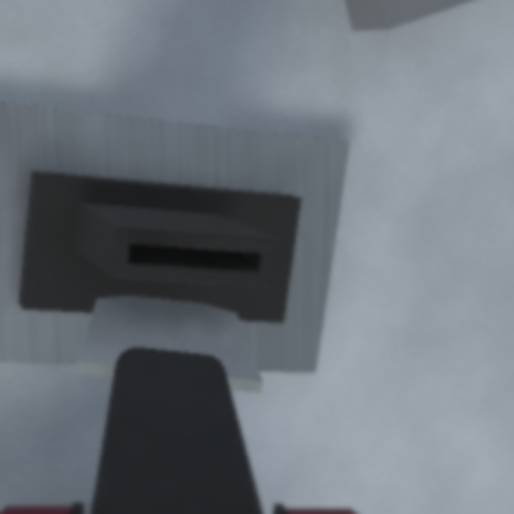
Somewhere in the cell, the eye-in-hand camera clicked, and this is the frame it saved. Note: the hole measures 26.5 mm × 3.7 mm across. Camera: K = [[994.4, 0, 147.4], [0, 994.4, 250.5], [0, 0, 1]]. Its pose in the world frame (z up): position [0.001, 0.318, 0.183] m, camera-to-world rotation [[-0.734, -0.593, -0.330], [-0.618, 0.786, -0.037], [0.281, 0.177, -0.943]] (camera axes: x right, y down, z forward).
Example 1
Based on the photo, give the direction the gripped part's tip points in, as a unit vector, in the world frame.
[-0.25, -0.15, -0.96]
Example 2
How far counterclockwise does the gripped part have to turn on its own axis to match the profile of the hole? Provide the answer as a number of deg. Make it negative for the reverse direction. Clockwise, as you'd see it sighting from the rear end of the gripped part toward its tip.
-1
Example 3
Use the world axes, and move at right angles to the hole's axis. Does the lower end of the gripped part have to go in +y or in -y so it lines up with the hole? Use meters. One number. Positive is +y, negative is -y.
-0.010
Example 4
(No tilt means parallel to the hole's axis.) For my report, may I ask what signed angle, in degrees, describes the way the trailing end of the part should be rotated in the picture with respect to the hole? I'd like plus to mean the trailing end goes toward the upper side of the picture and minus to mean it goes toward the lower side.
-3°
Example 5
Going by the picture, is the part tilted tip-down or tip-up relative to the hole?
tip-down
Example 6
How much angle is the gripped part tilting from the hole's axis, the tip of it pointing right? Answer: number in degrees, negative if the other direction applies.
17
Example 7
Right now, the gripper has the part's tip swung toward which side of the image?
Right
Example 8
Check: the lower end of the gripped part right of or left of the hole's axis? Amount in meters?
Left, 0.008 m
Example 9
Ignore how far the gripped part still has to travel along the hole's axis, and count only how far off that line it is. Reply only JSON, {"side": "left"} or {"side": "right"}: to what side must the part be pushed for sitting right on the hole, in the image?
{"side": "right"}
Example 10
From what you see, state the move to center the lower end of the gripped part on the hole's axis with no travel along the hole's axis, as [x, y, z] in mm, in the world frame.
[-2.1, -10.1, 0.0]
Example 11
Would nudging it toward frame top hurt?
No
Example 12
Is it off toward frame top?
No
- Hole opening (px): (196,258)
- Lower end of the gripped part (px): (165,301)
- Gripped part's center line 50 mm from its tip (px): (169,373)
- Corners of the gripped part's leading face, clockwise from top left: (129,295), (202,303), (202,307), (129,300)
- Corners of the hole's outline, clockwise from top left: (130,243), (261,253), (259,272), (128,263)
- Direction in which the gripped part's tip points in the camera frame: [0.01, -0.14, 0.99]
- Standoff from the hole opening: 0.007 m
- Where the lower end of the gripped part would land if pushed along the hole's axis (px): (155,293)
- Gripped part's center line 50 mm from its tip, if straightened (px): (276,385)
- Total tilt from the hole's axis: 17°
